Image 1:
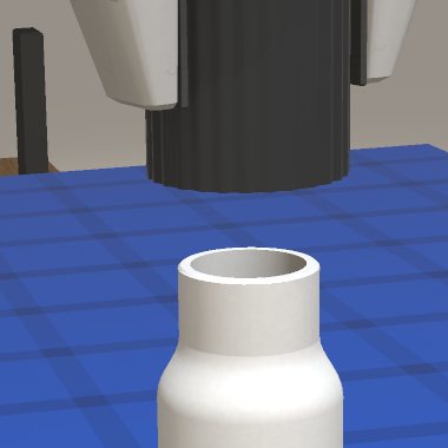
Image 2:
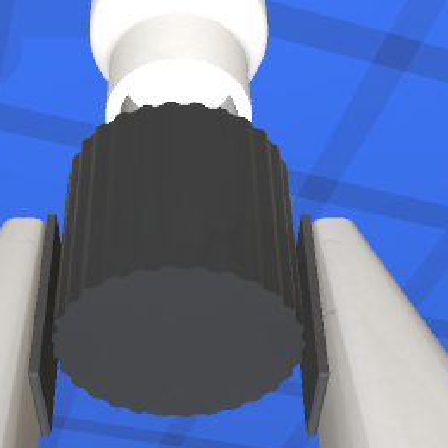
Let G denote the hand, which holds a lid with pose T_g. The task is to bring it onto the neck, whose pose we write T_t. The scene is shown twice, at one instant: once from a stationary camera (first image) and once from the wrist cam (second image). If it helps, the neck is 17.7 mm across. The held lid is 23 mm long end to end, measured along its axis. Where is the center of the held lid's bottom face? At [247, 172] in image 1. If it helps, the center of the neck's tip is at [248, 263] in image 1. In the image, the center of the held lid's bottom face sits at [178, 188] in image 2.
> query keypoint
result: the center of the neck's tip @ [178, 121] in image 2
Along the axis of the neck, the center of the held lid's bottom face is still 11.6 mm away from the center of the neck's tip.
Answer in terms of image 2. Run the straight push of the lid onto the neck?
Yes. It's lined up and straight, so guide it straight on.
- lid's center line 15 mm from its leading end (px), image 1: [246, 51]
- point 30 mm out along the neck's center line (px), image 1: [246, 23]
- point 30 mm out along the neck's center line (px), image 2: [178, 316]
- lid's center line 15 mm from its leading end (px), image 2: [178, 290]
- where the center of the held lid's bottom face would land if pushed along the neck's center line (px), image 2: [178, 121]
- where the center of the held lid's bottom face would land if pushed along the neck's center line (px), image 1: [248, 263]
